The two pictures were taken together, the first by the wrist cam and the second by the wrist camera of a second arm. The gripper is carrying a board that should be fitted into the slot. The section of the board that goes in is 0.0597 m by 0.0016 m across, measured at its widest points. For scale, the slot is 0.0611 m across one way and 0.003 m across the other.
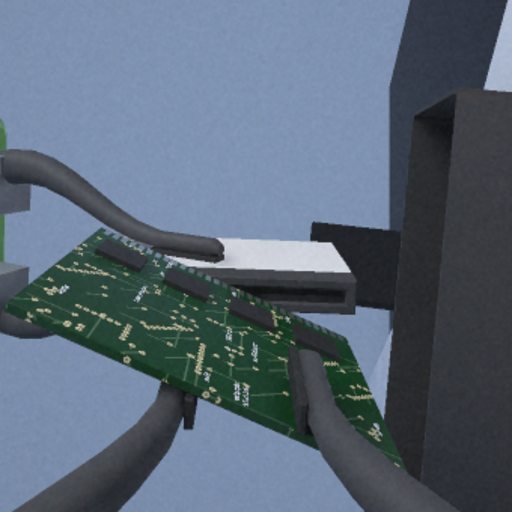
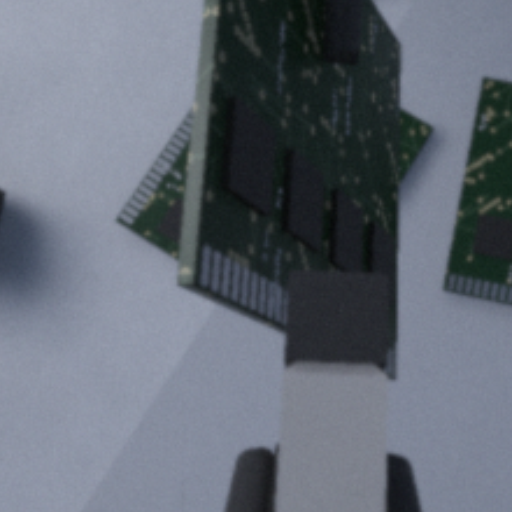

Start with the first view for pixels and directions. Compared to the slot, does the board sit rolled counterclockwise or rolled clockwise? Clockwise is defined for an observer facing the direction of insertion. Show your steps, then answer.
Across its leading end, its midline runs from [104, 232] to [340, 338]
Matched to the slot, that would run from [92, 280] to [352, 290]
So it's rolled about 22° clockwise
=> Clockwise
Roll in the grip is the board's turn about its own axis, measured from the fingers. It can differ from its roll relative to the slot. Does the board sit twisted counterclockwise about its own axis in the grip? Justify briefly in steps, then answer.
Across its leading end, its midline runs from [104, 232] to [340, 338]
Square in the fingers, that would run from [92, 280] to [352, 290]
So it's rolled about 22° clockwise
=> No
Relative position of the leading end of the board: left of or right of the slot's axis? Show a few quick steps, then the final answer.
Leading end at [223, 285], slot at [208, 292]
Gap along the axis ≈ 0.2 mm
Pushed straight in, it lands at [223, 285]
Its miss has a component of 13.0 px right
Scale that way ≈ 4.49 px/mm
Offset = 13.0 / 4.49 = 2.9 mm
=> Right
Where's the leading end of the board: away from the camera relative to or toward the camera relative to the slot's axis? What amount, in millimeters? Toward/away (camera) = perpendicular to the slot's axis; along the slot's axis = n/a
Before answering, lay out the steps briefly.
The first view: leading end at [223, 285], slot at [208, 292]
The second view: leading end at [313, 345], slot at [328, 342]
Let g be the gap along the axis, d the offset away from the first view's camera, and s the offset to the right in the first view
s ≈ 2.9 mm
In the first view it looks -2.1 mm out along the axis: 0.29 g + 0.96 d - 0.03 s = -2.1
In the second view it looks -0.4 mm out along the axis: 0.99 g + 0.02 d - 0.17 s = -0.4
Solving: g = 0.1 mm, d = -2.1 mm
=> Toward, 2.1 mm
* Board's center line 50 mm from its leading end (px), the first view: [210, 385]
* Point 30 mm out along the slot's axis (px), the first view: [198, 343]
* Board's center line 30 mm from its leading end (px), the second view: [323, 104]
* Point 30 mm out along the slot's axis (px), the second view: [338, 95]
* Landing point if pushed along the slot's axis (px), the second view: [312, 346]
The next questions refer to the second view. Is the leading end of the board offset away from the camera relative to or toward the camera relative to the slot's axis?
Away
